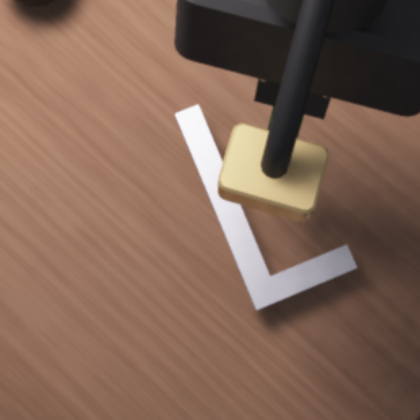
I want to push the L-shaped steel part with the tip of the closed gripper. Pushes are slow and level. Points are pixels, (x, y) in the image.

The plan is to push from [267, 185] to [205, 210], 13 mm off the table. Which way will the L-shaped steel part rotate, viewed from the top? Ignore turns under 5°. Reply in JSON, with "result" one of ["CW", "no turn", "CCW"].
{"result": "CCW"}
